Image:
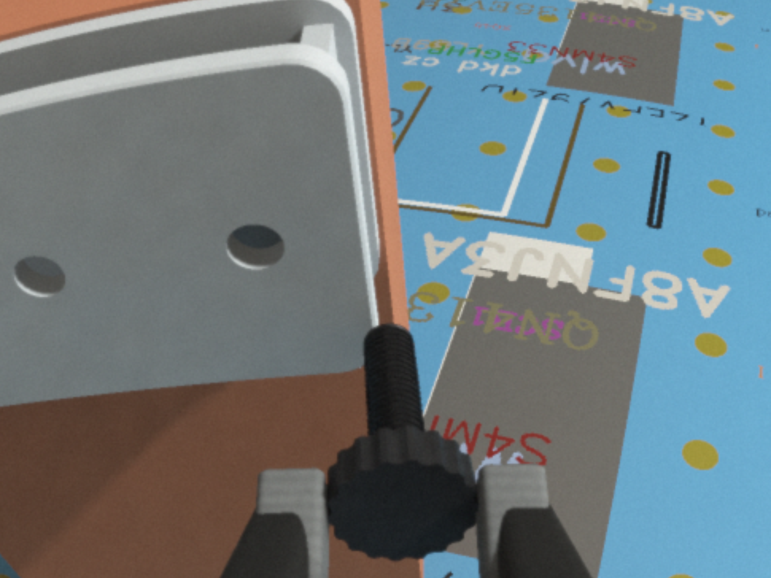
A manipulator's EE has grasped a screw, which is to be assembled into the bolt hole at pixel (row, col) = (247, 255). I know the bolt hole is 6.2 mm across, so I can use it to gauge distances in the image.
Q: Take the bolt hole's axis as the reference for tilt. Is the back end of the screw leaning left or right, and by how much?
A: Right, 2°

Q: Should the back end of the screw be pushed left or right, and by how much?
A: Left, 2°

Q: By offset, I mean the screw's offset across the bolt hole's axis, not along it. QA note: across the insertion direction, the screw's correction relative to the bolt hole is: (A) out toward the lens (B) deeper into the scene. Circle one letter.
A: A

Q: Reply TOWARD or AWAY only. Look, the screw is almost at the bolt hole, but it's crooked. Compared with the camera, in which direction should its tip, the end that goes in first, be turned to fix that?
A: TOWARD

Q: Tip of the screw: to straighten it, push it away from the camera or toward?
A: Toward

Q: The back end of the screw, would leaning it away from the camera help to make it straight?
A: Yes

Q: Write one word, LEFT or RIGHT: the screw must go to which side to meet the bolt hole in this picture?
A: LEFT

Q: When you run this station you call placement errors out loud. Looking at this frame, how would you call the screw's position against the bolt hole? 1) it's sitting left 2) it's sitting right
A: 2
